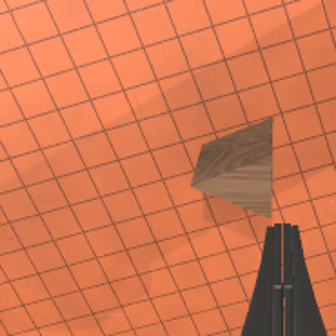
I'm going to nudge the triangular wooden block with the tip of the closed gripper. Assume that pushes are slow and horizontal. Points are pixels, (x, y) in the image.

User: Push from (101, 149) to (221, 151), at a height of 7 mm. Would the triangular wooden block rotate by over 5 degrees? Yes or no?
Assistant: No

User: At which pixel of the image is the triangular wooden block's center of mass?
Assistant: (246, 164)

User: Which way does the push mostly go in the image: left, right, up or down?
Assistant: right
